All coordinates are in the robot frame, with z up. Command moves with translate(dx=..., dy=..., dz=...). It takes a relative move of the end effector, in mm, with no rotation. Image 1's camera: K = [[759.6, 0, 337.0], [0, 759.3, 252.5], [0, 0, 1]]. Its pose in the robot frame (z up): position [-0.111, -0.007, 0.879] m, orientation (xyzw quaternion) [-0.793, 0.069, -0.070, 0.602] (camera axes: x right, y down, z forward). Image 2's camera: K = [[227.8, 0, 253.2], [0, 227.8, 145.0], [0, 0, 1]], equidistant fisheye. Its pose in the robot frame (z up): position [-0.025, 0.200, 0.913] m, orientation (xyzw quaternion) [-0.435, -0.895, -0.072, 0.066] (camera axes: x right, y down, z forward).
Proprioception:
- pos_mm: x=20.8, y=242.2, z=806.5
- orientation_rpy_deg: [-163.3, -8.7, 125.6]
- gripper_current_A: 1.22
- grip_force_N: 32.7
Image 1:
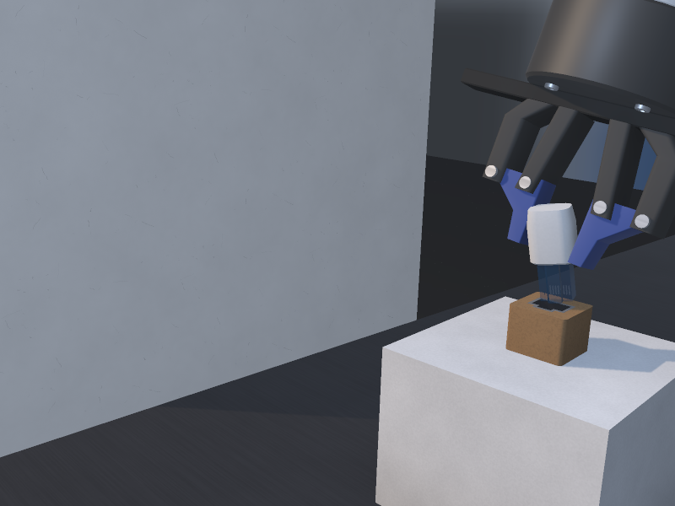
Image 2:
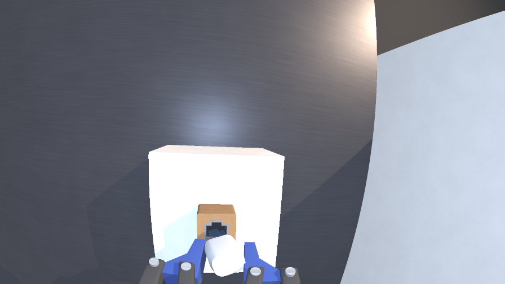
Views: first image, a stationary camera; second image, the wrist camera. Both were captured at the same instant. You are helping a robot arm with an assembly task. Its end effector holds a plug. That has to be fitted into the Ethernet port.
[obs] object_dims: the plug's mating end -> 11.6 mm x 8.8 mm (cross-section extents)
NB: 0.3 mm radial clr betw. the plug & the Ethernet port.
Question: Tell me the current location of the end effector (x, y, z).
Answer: x=20.8, y=242.2, z=806.5
